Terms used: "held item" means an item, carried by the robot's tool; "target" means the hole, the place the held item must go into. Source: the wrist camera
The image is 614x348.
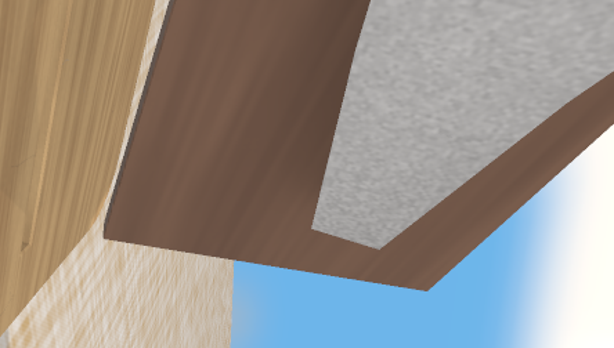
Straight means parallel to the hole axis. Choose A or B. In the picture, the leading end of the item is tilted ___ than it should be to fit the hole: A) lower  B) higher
A
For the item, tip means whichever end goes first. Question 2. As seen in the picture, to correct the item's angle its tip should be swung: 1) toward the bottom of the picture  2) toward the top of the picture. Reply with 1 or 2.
2
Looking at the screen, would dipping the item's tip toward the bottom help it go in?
No
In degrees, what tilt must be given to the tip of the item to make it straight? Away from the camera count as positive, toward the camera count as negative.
+18°
